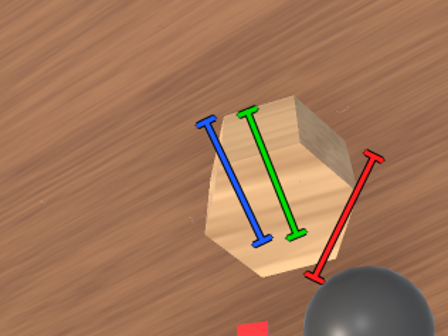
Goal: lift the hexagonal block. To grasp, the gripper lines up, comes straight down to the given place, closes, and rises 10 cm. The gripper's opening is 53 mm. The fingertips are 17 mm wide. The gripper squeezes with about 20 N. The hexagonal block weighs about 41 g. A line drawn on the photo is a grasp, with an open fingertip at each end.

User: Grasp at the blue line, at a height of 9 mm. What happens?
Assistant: It's held firmly, and lifts cleanly.
